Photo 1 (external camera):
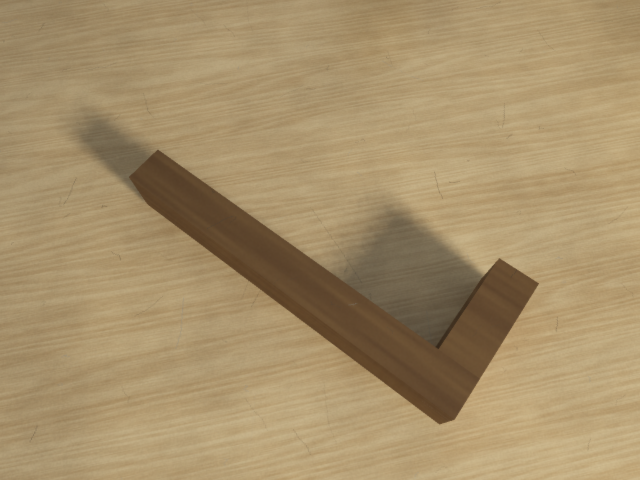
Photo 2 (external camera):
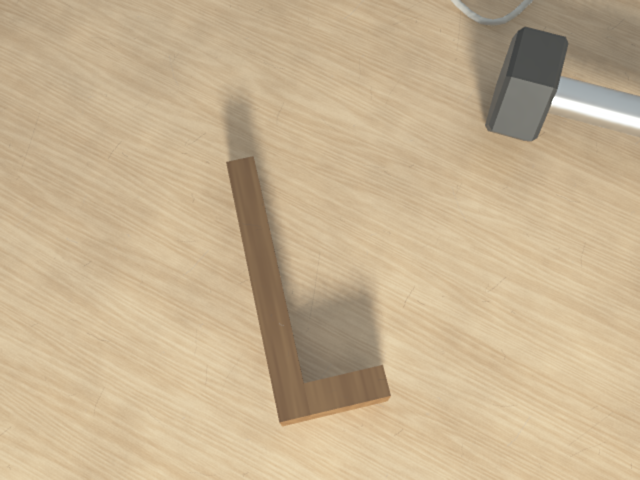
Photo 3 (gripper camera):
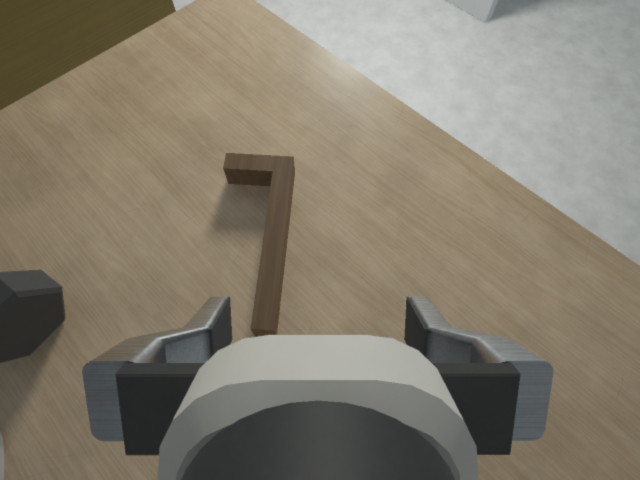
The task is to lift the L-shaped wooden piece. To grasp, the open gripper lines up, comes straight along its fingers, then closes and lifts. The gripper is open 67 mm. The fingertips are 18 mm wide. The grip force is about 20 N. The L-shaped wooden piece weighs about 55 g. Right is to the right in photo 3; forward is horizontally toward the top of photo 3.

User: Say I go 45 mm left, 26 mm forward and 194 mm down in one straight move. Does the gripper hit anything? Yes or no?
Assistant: Yes
